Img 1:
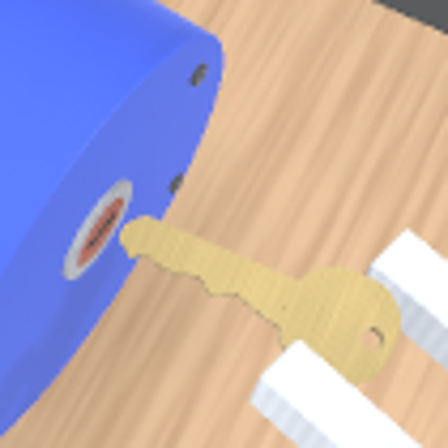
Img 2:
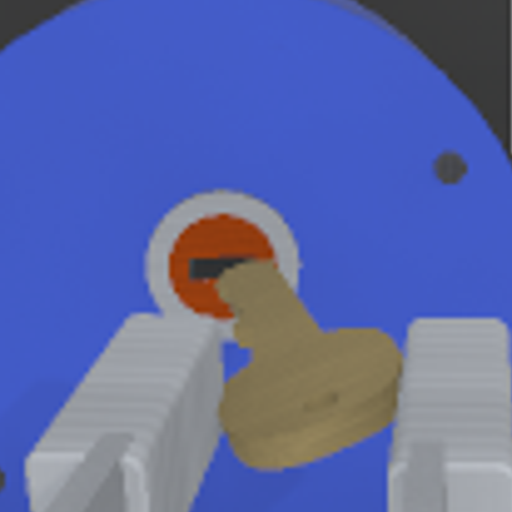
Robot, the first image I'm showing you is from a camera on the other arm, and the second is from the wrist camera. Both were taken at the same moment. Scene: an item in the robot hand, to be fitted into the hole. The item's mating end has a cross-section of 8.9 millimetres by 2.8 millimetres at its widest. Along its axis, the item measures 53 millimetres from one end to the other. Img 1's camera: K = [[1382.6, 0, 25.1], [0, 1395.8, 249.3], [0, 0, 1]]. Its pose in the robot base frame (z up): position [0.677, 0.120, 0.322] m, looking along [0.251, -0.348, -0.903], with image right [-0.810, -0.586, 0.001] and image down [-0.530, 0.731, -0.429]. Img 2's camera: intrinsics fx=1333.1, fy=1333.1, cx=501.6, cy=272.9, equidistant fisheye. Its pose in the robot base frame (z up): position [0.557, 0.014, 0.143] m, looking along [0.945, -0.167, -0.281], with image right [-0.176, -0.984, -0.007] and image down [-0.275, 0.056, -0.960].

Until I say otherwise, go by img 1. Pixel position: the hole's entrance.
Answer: [100, 231]
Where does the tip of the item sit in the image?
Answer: [121, 231]
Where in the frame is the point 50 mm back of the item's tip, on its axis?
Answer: [377, 343]
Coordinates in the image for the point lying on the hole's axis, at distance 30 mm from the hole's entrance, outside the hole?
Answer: [239, 321]
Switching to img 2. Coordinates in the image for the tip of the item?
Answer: [239, 274]
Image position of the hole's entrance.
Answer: [222, 267]
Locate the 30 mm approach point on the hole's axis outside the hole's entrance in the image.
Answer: [216, 338]
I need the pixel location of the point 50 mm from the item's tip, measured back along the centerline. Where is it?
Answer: [330, 422]
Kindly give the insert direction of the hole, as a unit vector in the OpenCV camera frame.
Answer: [-0.18, -0.28, 0.95]
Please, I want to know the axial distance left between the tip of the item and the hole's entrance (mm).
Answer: 3.1 mm
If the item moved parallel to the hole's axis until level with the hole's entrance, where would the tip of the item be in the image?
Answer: [240, 268]
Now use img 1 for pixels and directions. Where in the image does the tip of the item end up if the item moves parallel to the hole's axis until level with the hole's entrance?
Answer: [107, 222]
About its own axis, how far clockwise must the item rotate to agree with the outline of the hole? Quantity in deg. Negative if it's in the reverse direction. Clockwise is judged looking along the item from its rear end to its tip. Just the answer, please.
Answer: 16.8
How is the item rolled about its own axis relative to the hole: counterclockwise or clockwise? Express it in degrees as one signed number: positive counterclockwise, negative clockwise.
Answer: 16.8
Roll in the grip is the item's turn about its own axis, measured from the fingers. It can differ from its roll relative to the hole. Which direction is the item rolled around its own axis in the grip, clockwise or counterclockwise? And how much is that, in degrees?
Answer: counterclockwise, 17.7 degrees
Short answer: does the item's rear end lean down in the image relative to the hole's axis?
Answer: no
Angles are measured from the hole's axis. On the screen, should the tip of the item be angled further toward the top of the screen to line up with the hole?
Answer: Yes
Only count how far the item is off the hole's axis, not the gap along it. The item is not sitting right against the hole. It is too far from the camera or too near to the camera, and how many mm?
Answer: Too far from the camera, by 1.2 mm.
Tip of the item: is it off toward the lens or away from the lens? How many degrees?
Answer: Toward the lens, 6.3°
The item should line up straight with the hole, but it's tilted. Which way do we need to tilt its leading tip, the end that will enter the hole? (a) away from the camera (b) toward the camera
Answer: a
